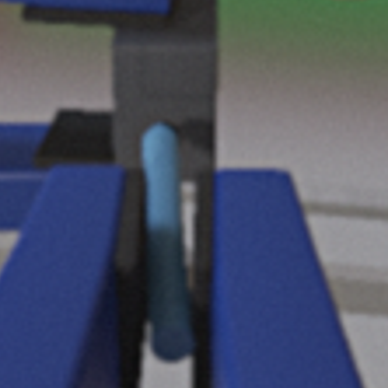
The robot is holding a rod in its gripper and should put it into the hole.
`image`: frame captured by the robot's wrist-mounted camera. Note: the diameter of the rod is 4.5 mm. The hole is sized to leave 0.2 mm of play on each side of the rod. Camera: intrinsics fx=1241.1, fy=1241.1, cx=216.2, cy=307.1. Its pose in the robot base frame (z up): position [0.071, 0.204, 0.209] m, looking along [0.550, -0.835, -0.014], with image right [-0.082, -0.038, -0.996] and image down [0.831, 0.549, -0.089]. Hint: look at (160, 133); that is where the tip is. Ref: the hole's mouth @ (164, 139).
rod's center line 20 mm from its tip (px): (164, 204)
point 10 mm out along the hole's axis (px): (161, 172)
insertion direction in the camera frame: [0.01, -0.55, 0.83]
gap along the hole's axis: 5.8 mm
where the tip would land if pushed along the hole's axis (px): (162, 115)
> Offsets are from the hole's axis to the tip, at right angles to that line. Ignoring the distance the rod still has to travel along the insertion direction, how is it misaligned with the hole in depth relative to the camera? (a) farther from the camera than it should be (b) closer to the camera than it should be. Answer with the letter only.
b
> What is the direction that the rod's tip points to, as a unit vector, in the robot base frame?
[0.01, -1.00, 0.10]
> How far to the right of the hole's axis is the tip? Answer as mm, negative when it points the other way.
-0.7
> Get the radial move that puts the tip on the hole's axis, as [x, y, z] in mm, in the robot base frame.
[3.6, 0.0, -0.6]
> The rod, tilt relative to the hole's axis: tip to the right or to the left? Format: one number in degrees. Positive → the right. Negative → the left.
-4
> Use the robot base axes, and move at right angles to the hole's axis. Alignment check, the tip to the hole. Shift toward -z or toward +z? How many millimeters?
0.6 mm -z
